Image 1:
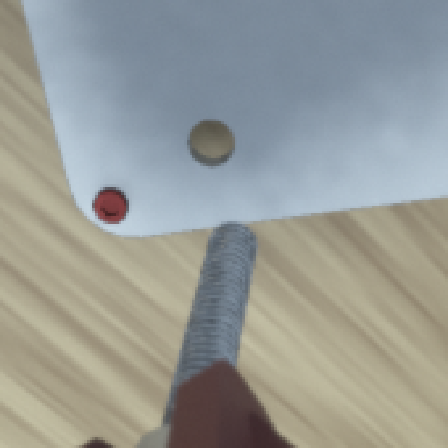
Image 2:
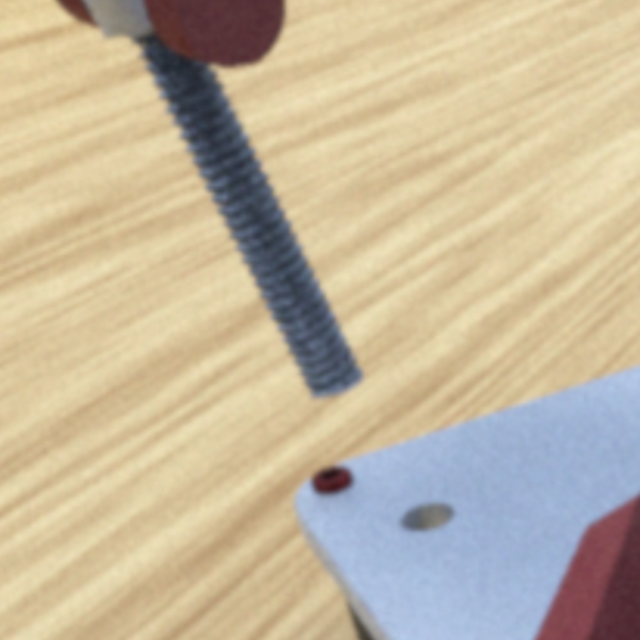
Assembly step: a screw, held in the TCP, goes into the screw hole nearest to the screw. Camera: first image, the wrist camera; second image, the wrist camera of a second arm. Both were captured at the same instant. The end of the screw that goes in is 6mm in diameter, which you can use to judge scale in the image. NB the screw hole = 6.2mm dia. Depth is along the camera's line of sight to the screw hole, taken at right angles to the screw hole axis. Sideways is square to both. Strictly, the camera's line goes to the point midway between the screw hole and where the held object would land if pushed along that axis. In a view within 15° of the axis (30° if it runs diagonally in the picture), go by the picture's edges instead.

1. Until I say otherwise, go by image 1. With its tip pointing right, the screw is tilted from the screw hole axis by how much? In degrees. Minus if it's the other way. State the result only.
3.4

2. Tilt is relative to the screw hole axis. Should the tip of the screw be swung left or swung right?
It should be swung left.

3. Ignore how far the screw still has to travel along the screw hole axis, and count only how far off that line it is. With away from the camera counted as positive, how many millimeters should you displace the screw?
-5.2 mm

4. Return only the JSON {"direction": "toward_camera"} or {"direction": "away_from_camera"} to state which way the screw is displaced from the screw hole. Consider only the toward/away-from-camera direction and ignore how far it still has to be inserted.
{"direction": "away_from_camera"}

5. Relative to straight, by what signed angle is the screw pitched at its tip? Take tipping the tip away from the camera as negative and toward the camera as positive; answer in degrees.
+10.2°

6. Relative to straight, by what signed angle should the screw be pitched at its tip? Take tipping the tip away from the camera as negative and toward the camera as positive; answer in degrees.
-10.2°
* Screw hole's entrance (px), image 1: (211, 143)
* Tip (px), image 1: (233, 242)
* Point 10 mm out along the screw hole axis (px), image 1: (206, 167)
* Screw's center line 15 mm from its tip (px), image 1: (217, 316)
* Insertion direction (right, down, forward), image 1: [0.01, -0.56, 0.83]
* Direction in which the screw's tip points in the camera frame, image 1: [0.09, -0.68, 0.72]
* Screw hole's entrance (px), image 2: (427, 517)
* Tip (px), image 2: (338, 386)
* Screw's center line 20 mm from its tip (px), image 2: (248, 205)
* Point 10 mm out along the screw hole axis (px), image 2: (408, 441)
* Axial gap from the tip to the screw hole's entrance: 19.9 mm
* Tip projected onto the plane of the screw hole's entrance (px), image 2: (382, 545)
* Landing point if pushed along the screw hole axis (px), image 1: (238, 186)

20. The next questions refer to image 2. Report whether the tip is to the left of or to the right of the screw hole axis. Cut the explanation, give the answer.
Left

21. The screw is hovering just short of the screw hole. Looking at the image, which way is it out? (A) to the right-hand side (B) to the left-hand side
B
